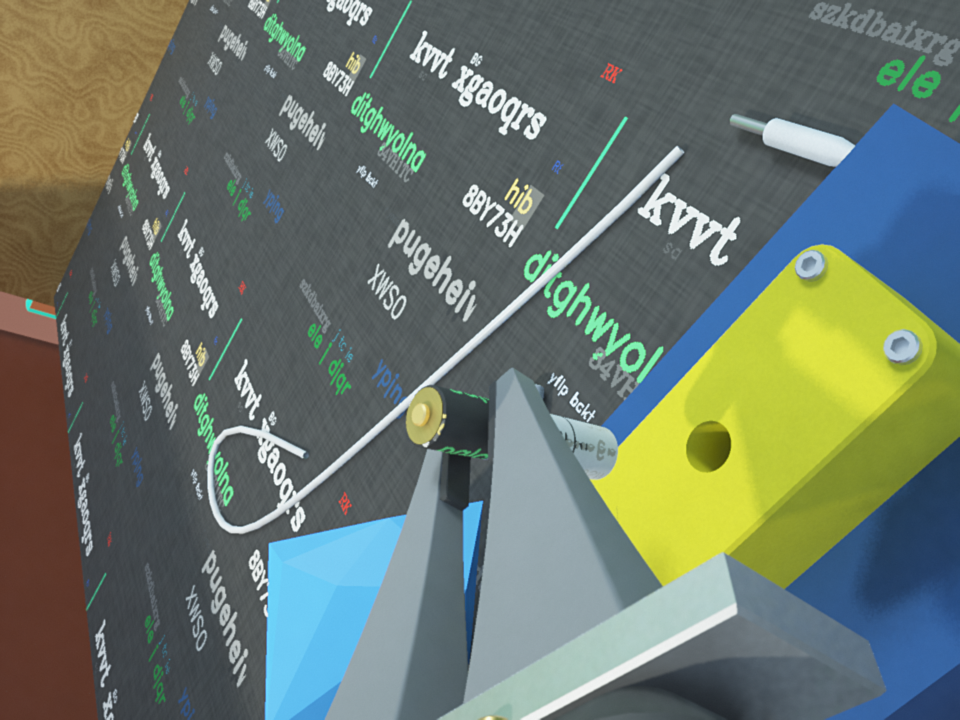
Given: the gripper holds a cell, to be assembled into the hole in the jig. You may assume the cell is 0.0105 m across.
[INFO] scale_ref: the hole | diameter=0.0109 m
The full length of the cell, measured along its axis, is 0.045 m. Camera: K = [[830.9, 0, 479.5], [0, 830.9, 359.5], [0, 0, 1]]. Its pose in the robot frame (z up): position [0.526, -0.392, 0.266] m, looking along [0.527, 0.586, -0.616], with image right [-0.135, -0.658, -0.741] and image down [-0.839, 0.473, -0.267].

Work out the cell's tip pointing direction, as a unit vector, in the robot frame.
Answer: [0.06, -0.01, -1.00]
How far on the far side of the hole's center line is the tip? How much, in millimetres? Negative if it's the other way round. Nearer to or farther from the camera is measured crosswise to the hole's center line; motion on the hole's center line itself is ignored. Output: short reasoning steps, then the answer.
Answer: Tip at [598, 453], hole at [708, 446]
Gap along the axis ≈ 21.6 mm
Pushed straight in, it lands at [664, 473]
Its miss has a component of 33.7 px farther from the camera
Scale that way ≈ 3.96 px/mm
Offset = 33.7 / 3.96 = 8.5 mm
Answer: 8.5
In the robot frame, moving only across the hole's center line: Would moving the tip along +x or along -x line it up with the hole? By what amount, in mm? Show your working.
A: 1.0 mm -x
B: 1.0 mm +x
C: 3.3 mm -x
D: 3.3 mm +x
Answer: Move down in the image ≈ -8.2 mm, along [-0.77, 0.63, 0.00]
Move farther from the camera ≈ -8.5 mm, along [0.63, 0.77, 0.00]
x: -8.2 × -0.77 + -8.5 × 0.63 = 1.0 mm
Answer: B
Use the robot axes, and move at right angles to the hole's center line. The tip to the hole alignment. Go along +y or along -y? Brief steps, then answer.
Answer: Move down in the image ≈ -8.2 mm, along [-0.77, 0.63, 0.00]
Move farther from the camera ≈ -8.5 mm, along [0.63, 0.77, 0.00]
y: -8.2 × 0.63 + -8.5 × 0.77 = -11.7 mm
Answer: -y
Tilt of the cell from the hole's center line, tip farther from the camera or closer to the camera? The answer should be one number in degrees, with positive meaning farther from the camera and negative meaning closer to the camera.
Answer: 1
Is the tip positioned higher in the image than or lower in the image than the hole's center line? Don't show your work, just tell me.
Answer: Lower
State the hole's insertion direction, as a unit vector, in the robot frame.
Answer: [0.00, 0.00, -1.00]
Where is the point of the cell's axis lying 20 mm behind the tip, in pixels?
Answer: [527, 437]
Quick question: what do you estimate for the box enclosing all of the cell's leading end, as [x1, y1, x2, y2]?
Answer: [579, 428, 618, 478]
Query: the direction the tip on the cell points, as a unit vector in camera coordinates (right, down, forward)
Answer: [0.74, 0.21, 0.64]
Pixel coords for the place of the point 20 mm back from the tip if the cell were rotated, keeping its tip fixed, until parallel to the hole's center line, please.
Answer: [526, 431]
